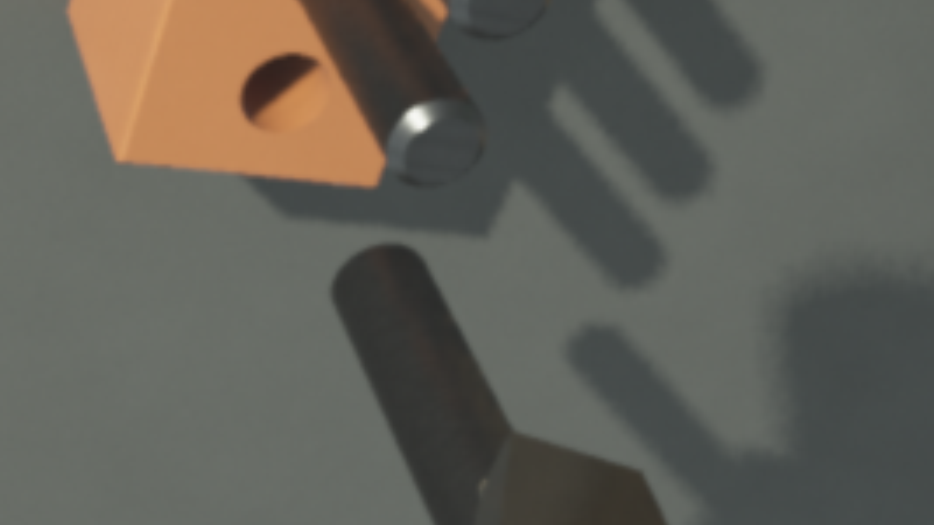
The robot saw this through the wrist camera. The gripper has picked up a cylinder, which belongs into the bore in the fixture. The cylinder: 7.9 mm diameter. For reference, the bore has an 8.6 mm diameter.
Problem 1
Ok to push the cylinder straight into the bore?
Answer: Yes. It's lined up and straight, so push it straight in.
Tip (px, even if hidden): (375, 275)
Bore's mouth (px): (285, 93)
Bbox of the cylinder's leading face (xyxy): [339, 245, 411, 304]
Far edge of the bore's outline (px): (302, 126)
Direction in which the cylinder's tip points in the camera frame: [-0.36, -0.72, 0.60]
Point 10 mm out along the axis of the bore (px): (315, 154)
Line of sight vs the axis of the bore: 36°
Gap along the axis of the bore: 27 mm
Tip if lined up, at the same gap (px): (375, 275)
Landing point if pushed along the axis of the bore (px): (285, 93)
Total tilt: 0°
